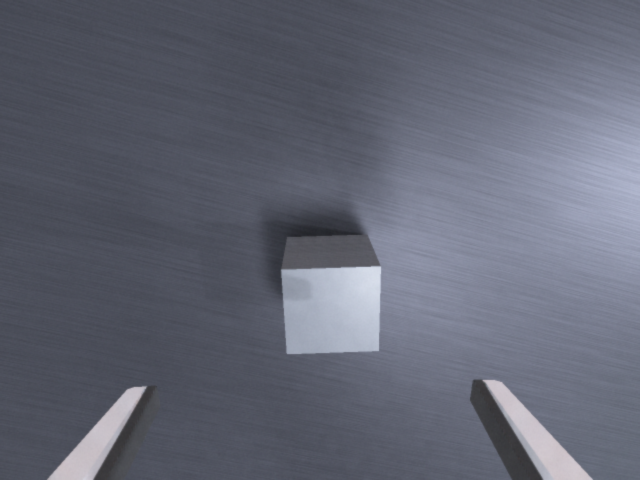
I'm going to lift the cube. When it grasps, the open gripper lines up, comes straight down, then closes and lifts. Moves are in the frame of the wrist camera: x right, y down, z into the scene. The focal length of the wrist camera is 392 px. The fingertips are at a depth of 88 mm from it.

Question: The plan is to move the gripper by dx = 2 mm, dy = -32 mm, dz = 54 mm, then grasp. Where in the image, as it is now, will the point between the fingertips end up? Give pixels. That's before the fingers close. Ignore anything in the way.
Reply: (323, 247)

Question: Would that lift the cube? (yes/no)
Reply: yes

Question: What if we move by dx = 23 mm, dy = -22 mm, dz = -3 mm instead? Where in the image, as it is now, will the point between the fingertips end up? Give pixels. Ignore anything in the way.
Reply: (423, 298)
